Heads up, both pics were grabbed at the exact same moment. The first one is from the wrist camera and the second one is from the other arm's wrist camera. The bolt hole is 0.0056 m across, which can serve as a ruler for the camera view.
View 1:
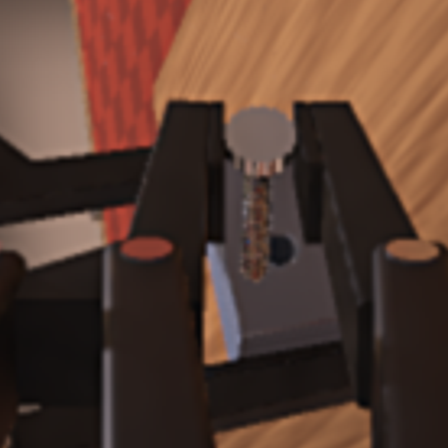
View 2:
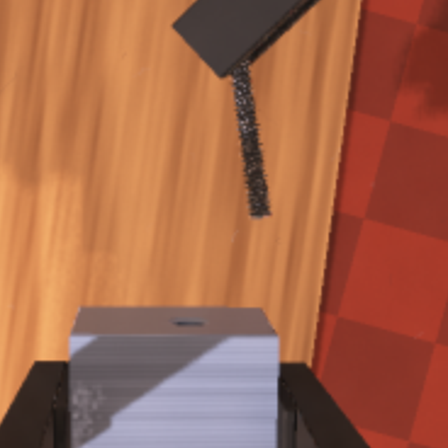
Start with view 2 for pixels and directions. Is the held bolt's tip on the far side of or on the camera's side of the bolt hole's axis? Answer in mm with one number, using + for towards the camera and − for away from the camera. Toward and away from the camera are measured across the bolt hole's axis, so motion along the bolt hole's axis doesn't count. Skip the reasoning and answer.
7
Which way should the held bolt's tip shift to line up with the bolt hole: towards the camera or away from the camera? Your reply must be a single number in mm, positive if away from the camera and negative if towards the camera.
7
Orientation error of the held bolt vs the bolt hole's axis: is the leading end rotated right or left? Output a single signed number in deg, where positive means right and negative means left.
9
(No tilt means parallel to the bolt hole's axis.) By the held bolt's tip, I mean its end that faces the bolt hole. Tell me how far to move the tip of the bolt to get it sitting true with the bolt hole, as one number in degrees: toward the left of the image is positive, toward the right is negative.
9°
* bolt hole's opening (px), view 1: (278, 248)
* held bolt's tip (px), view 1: (254, 270)
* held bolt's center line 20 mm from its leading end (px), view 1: (258, 191)
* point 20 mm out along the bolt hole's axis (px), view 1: (288, 194)
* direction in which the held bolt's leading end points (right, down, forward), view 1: [0.00, 0.69, 0.72]
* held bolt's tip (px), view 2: (260, 217)
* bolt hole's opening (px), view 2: (189, 321)
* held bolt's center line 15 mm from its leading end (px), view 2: (247, 121)
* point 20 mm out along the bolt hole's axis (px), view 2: (190, 202)
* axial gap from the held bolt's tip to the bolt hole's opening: 19 mm
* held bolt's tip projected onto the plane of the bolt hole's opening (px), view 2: (257, 332)
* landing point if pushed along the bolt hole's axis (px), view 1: (247, 315)
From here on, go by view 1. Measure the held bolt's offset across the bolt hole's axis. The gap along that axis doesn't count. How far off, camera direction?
13 mm too close to the camera.
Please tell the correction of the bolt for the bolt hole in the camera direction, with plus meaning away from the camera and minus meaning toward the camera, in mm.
+13 mm
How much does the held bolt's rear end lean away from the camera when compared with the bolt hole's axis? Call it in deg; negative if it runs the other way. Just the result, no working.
9
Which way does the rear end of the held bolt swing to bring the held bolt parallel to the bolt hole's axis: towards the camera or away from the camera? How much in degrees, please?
9 degrees towards
